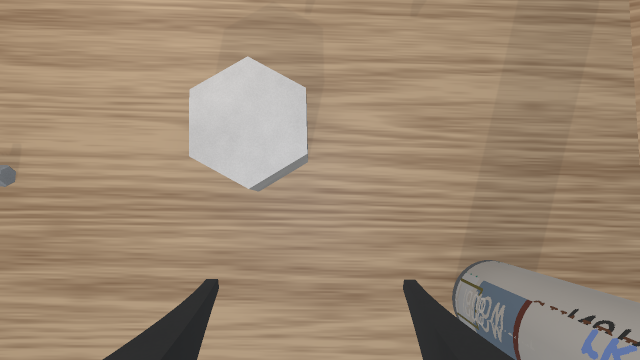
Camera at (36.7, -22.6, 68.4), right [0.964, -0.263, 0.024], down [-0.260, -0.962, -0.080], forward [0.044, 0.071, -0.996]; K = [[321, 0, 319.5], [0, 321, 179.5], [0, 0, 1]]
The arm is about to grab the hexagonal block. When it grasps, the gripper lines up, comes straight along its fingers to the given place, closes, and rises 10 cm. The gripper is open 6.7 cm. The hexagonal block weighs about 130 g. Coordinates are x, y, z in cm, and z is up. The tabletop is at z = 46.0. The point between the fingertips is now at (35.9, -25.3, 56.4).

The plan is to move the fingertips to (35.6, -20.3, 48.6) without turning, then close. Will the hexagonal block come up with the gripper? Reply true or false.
false

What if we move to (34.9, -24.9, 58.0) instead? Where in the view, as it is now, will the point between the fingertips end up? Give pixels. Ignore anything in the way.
(274, 291)

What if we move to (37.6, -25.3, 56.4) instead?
(356, 270)
